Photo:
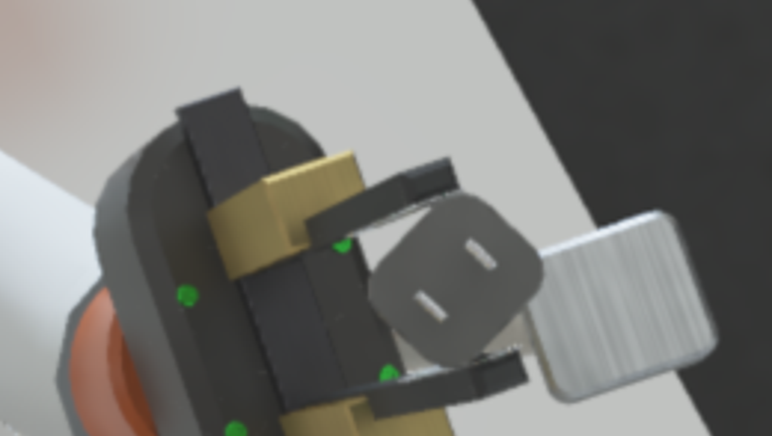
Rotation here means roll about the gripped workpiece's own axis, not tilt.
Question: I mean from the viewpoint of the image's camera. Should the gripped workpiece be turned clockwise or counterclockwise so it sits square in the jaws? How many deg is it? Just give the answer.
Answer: Clockwise, 27°
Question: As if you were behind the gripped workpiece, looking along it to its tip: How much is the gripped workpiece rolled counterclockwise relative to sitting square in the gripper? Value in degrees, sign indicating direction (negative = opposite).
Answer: -27
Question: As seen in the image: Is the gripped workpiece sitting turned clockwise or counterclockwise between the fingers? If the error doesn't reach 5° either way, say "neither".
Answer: Counterclockwise
